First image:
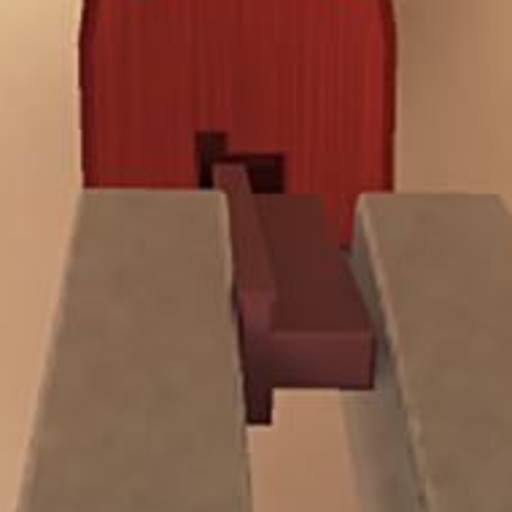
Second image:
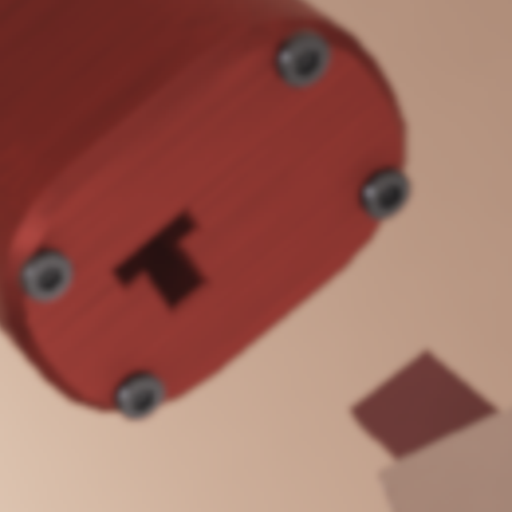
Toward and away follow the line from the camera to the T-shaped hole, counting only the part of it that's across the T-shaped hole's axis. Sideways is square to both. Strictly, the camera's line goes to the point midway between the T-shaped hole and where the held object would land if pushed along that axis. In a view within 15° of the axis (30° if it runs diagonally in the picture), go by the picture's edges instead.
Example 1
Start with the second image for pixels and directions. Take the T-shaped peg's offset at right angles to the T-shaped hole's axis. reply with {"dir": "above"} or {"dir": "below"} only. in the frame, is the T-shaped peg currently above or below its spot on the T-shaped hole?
{"dir": "above"}
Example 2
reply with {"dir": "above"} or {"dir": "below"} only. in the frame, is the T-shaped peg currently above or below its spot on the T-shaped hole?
{"dir": "above"}
